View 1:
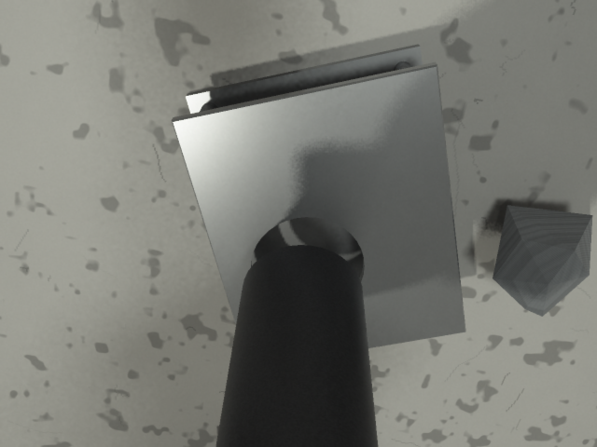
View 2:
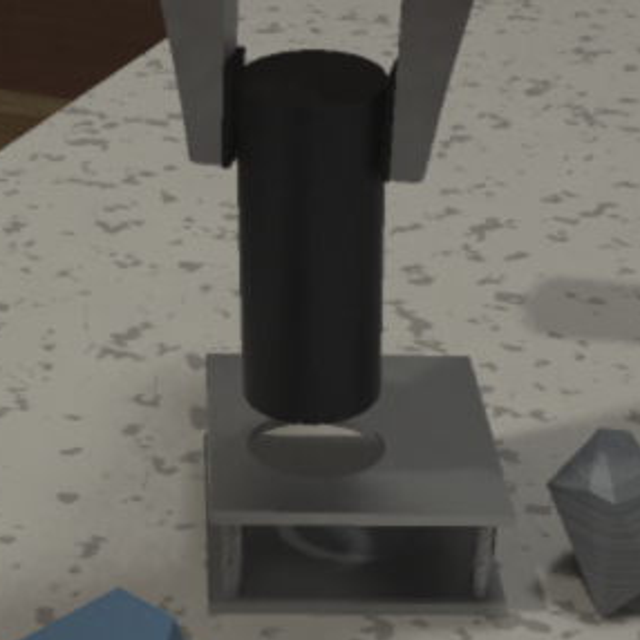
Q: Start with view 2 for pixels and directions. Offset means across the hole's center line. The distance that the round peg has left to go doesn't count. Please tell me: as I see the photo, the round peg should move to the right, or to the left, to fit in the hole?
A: To the right

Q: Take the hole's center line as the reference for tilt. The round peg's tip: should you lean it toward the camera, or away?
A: toward

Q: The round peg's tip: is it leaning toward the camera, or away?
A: away

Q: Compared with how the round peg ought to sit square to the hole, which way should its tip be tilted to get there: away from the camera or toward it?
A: Toward it

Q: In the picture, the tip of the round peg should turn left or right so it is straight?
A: left

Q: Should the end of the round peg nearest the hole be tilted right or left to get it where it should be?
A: left

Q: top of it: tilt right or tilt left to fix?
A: right
